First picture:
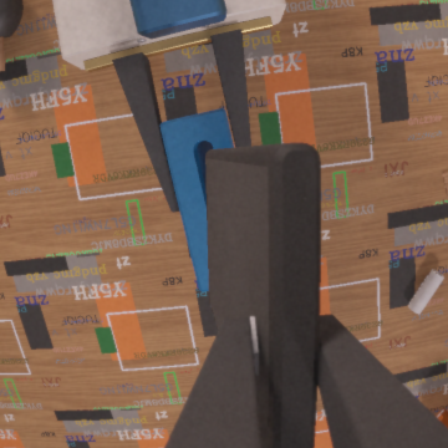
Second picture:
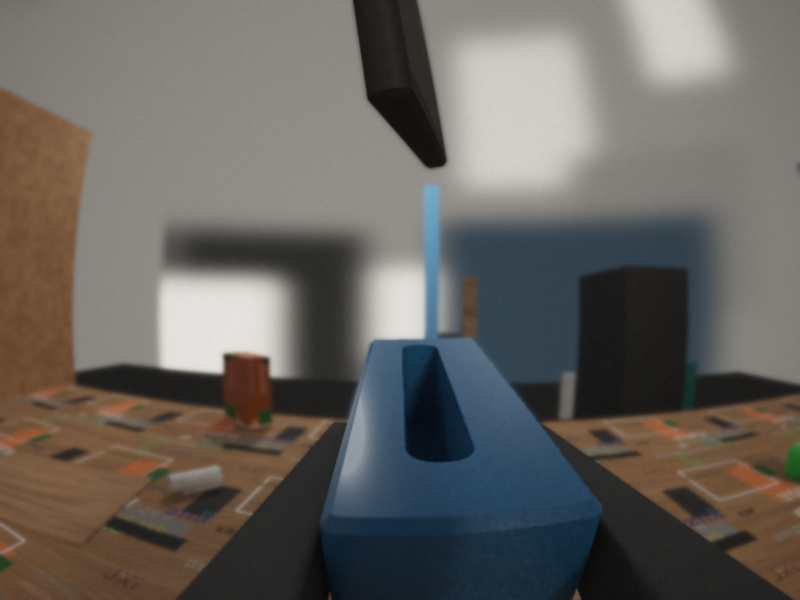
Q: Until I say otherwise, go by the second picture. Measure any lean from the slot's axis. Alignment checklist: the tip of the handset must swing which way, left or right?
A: left
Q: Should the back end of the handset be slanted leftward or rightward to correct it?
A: It should be slanted rightward.
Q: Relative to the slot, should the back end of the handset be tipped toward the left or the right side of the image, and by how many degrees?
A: Toward the right side, 7 degrees
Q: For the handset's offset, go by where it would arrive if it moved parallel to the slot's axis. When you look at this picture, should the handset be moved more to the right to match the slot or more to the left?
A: right
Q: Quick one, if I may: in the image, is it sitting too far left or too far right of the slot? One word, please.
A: left
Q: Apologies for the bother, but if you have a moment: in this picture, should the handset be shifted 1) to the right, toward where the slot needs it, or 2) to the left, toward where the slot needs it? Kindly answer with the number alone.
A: 1
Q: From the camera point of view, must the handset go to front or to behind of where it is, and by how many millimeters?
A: To front, 2.5 mm
